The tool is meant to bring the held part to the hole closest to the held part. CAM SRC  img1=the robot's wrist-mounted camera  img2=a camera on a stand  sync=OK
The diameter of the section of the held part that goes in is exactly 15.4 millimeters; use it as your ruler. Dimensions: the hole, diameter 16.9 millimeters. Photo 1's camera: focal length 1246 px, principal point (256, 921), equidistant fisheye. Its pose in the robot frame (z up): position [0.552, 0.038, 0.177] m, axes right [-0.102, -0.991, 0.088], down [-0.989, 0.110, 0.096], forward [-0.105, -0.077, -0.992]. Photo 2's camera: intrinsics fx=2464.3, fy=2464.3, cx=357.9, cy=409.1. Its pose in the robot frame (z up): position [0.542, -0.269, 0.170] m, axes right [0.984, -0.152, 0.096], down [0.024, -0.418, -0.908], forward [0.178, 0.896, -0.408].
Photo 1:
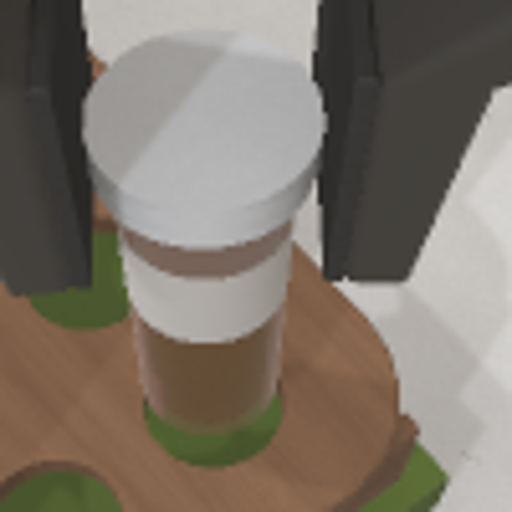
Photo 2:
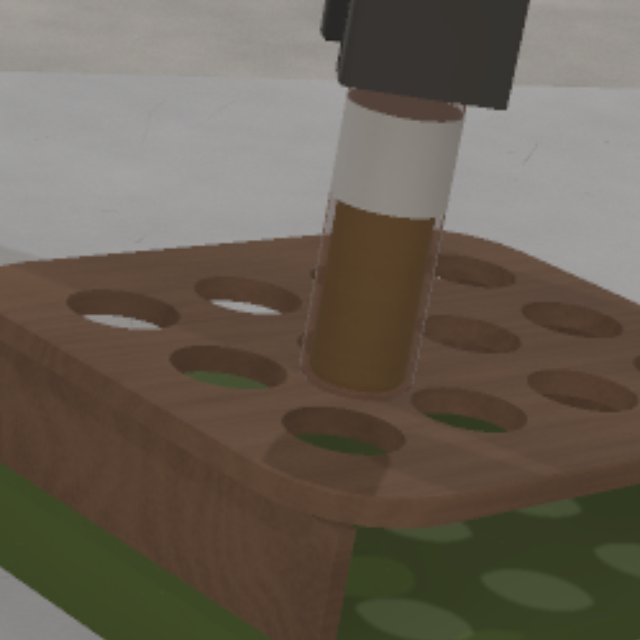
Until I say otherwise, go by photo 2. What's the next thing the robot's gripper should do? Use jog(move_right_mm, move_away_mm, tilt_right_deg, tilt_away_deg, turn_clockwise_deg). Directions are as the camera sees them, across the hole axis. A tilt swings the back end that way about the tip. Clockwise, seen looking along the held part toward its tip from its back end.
jog(-0.2, -0.4, 0, 0, 0)
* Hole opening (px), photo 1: (213, 403)
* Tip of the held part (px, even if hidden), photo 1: (209, 378)
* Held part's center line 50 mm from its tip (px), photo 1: (203, 128)
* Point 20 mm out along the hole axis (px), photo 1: (211, 331)
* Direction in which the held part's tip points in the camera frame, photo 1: [-0.02, -0.02, 1.00]
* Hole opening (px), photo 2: (343, 430)
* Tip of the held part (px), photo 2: (354, 381)
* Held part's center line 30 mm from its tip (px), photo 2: (394, 165)
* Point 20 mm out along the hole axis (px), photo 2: (369, 289)
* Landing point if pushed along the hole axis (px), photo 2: (345, 429)
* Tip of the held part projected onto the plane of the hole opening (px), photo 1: (210, 401)
